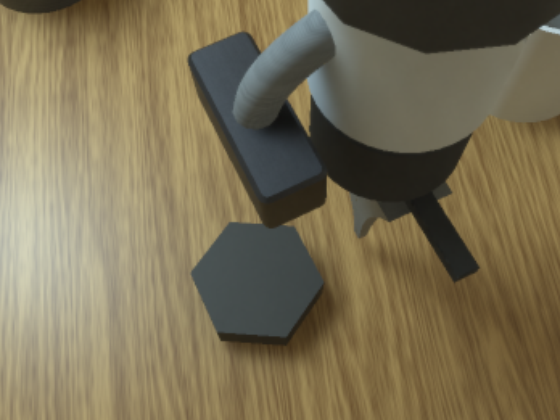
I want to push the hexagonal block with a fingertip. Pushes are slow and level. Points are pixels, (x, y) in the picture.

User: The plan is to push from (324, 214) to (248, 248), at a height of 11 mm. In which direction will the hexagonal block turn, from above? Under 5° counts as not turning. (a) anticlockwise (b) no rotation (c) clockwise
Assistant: a
